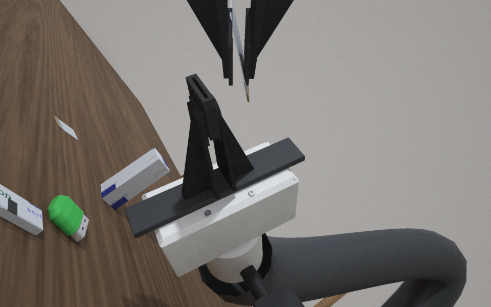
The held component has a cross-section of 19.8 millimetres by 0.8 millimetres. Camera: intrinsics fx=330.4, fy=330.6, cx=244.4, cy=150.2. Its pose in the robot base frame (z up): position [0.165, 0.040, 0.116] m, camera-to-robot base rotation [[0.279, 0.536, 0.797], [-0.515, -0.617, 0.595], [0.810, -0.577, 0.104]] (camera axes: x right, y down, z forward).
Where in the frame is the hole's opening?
[199, 87]

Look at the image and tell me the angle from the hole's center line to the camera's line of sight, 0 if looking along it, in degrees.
54°

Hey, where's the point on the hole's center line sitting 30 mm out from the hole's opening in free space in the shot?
[188, 35]

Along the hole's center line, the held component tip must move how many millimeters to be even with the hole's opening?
12.1 mm

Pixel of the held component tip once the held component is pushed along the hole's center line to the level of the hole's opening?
[249, 109]

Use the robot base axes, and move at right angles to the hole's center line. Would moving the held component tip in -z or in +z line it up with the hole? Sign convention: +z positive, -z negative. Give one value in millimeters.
-12.1

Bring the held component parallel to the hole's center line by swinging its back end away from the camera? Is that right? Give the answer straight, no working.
no

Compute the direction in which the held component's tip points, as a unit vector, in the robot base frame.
[0.97, -0.14, -0.20]

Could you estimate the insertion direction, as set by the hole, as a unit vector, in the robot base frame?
[0.97, 0.00, -0.25]

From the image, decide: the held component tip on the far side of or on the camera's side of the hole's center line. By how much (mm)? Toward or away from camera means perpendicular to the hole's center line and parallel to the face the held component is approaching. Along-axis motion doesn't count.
camera's side, 23.4 mm

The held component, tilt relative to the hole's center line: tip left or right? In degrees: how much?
right, 6°

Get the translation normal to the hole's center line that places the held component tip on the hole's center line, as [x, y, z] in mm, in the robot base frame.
[-3.2, 30.9, -12.1]

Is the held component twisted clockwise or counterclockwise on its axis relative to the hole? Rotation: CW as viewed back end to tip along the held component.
clockwise

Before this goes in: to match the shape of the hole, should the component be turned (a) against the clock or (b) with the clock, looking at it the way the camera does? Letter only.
a

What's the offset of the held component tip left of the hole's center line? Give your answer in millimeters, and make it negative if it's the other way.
-23.8

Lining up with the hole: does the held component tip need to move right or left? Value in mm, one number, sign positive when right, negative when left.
-23.8

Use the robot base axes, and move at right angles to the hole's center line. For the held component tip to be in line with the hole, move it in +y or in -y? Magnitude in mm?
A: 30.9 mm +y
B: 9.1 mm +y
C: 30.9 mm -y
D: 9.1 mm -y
A

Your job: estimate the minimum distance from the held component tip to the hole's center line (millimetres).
33.3 mm
